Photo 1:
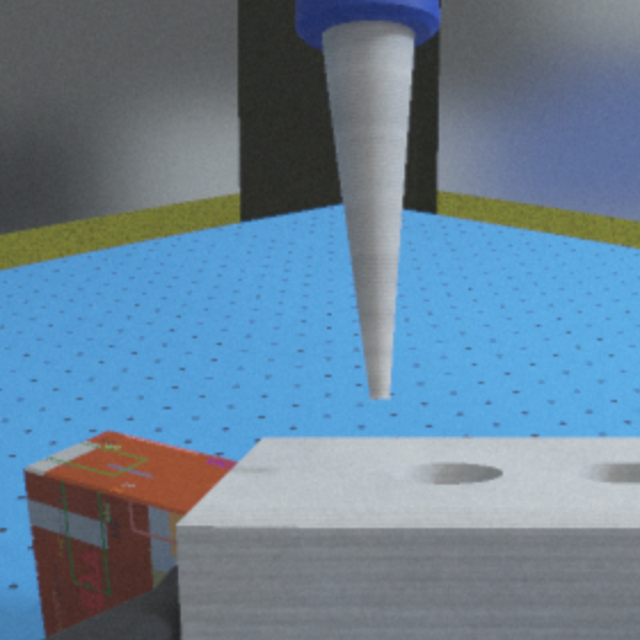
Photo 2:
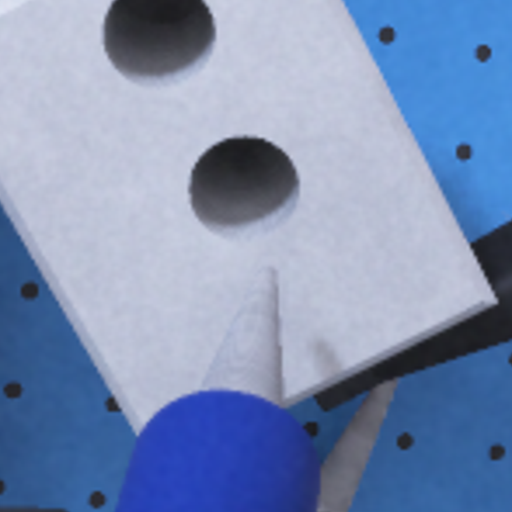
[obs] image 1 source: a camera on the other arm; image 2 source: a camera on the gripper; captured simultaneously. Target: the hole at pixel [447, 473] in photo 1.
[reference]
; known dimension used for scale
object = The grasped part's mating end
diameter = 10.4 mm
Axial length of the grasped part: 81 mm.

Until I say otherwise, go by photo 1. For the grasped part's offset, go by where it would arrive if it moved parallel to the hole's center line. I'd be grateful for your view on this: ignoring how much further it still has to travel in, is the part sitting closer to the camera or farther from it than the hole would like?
farther
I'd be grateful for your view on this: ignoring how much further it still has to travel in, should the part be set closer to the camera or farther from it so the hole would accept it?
closer
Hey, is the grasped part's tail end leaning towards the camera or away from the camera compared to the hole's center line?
away
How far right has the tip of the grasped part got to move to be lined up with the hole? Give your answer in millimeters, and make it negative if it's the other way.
+7.2
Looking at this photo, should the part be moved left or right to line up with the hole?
It should be moved right.
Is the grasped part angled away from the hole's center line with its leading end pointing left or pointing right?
right
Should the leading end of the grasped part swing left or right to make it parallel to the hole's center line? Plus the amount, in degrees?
left, 2°
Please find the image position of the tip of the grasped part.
(379, 398)
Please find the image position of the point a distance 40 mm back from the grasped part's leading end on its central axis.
(368, 39)
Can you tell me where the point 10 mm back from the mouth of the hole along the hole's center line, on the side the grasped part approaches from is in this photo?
(447, 379)
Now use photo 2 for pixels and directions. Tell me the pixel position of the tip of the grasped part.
(267, 274)
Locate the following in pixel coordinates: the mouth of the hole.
(244, 189)
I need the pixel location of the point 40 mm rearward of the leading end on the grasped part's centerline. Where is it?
(227, 465)
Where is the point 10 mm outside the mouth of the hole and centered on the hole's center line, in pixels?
(247, 214)
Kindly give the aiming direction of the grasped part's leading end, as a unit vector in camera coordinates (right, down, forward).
[0.14, -0.37, 0.92]
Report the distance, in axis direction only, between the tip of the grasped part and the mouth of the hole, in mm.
7.8 mm
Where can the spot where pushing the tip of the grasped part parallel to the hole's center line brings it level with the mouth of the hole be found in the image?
(264, 252)
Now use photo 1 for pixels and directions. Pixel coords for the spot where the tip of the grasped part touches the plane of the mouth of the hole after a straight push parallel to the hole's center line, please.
(380, 470)
